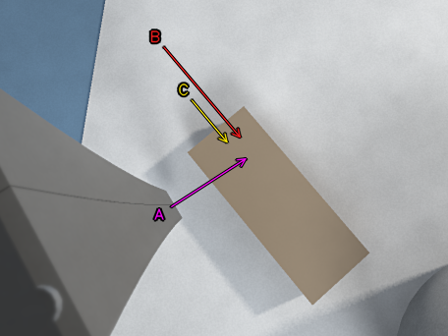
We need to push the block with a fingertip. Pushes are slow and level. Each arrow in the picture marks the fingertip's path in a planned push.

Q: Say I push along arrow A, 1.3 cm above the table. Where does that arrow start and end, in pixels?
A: From (171, 206) to (245, 158)

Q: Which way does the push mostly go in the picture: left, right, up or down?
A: right

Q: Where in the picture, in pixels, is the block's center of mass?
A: (276, 201)

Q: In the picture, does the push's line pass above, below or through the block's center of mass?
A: Above it

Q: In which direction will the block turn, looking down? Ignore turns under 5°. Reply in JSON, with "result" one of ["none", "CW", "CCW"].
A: {"result": "CW"}
